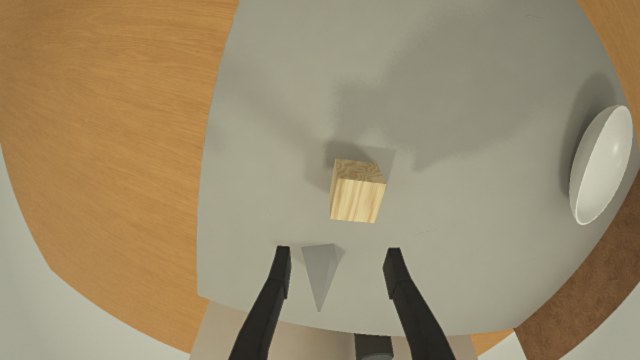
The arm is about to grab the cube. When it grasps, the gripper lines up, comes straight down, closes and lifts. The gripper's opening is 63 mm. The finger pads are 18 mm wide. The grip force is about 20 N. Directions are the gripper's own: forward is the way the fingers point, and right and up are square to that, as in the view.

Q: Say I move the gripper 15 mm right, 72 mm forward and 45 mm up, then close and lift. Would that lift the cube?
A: No
